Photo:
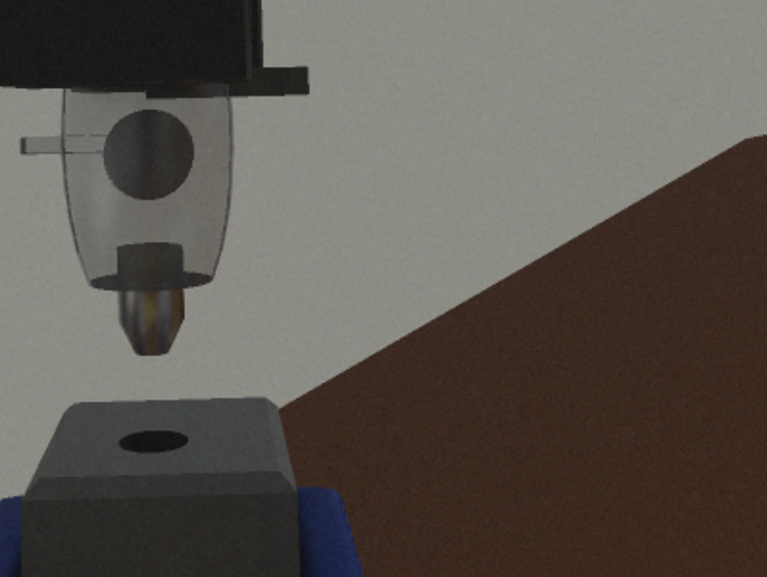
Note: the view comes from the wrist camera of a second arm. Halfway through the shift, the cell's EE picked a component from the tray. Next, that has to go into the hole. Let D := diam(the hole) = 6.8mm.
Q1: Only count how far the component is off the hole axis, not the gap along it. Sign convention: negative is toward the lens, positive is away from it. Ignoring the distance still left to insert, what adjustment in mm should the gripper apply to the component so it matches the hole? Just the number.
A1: 8.4
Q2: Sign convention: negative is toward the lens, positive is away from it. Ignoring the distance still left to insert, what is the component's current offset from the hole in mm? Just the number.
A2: -8.4
